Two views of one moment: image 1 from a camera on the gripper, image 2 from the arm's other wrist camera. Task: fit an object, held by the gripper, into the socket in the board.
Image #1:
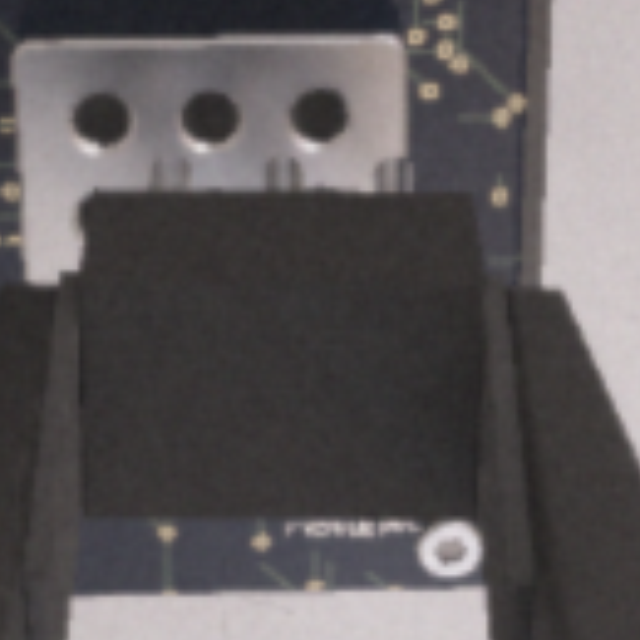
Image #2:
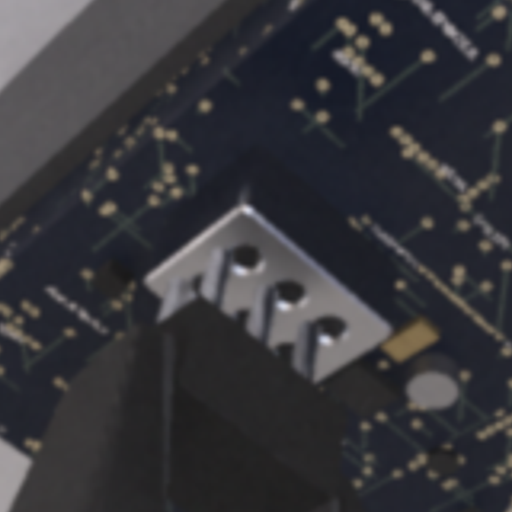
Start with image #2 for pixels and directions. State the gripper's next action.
Tilt the object's back end 2.5 deg toward the camera, pivoting on its leading end. Move the object 3.0 mm right and 4.6 mm away from the camera. Then push it straight in.
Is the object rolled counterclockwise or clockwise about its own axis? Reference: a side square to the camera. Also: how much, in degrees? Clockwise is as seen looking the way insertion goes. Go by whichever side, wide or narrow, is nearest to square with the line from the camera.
35.1 deg clockwise
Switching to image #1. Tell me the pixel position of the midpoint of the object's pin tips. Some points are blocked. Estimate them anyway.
(282, 226)
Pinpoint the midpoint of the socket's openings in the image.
(211, 170)
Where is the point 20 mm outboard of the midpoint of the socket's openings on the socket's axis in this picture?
(210, 293)
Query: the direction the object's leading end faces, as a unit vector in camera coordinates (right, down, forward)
[0.00, -0.37, 0.93]
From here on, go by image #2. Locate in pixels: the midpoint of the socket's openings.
(268, 309)
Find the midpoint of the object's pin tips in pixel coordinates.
(245, 307)
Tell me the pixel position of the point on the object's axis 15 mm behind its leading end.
(226, 392)
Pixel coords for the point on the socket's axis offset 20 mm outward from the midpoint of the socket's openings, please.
(246, 415)
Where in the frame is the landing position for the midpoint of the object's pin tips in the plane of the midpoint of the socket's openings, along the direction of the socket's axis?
(251, 279)
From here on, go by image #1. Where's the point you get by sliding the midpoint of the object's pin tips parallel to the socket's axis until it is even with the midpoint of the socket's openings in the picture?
(280, 194)
